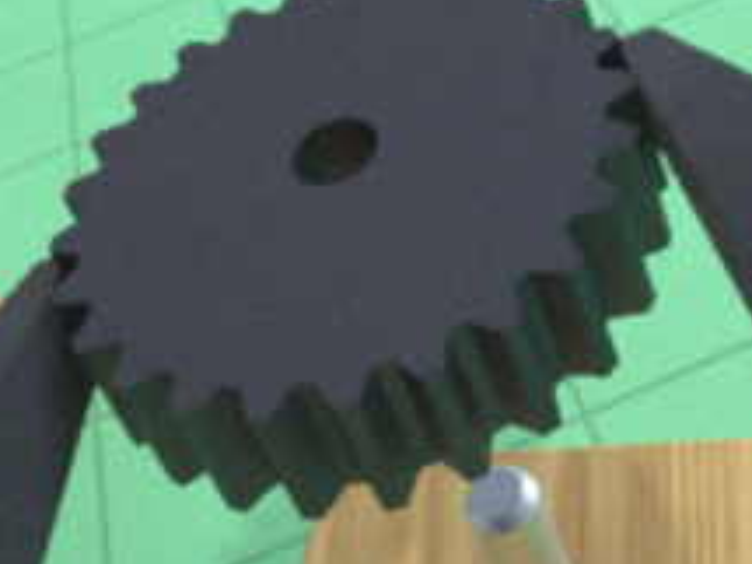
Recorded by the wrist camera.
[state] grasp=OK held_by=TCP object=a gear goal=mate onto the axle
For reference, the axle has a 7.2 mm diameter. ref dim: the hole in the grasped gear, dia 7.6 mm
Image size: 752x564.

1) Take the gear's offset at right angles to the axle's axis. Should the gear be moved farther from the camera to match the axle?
No

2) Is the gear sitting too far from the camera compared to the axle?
Yes

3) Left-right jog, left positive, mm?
-0.7 mm
